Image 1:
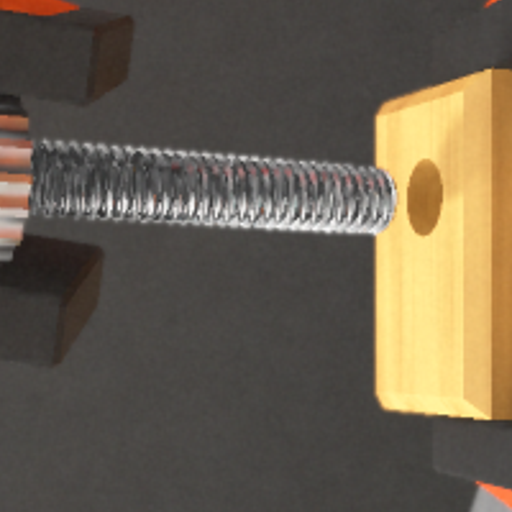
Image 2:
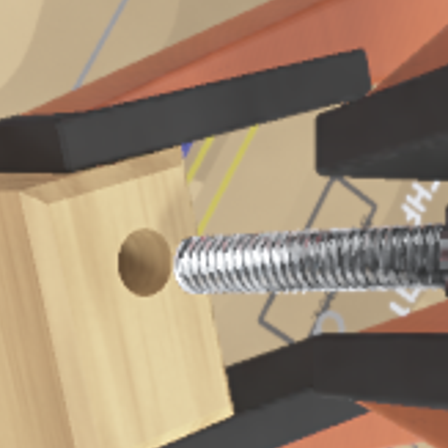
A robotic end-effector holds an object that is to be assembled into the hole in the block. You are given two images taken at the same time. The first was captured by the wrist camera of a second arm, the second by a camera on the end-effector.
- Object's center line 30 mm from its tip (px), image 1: (60, 179)
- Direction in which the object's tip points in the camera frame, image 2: [-0.75, 0.00, 0.66]
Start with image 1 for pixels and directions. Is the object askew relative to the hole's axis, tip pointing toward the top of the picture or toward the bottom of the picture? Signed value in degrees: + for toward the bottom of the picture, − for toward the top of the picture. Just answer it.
1.2
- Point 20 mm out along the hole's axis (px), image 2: (275, 266)
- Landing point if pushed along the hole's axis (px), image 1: (433, 203)
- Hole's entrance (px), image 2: (145, 262)
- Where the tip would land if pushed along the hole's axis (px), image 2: (159, 264)
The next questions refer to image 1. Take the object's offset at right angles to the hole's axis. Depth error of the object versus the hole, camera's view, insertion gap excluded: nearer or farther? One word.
nearer
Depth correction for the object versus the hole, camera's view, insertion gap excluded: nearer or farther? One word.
farther
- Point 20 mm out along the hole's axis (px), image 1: (216, 188)
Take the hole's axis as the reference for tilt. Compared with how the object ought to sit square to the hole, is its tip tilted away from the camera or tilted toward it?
Away from the camera
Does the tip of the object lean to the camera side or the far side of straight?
It leans to the far side, by 8.2°.
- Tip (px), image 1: (380, 201)
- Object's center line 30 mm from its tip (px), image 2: (437, 256)
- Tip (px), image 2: (191, 265)
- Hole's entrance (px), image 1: (424, 197)
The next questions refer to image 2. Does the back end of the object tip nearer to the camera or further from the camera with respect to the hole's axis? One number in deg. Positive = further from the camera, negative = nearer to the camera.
7.9
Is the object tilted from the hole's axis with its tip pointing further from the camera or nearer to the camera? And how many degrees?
Nearer, 7.9°
